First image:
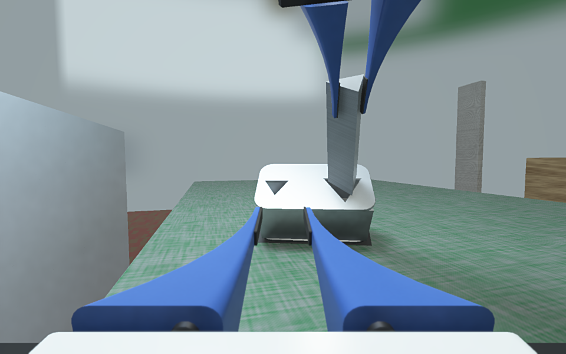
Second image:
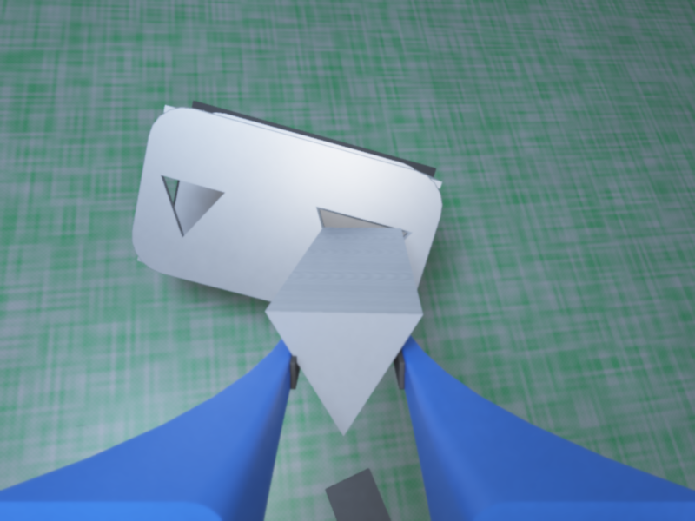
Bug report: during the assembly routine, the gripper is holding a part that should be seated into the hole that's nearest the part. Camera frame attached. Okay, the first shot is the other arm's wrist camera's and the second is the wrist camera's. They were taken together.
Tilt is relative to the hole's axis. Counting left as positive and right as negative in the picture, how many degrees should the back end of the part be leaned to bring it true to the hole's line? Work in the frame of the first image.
-3°

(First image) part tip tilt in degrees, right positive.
3

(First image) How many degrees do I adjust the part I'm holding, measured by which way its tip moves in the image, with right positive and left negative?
-3°

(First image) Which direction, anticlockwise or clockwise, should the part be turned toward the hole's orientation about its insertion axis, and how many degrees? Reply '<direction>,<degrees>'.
clockwise,15

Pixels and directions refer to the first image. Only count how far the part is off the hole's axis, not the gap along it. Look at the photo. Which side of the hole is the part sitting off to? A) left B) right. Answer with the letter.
B

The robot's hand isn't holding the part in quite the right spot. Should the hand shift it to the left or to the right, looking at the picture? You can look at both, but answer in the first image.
It should shift it to the left.
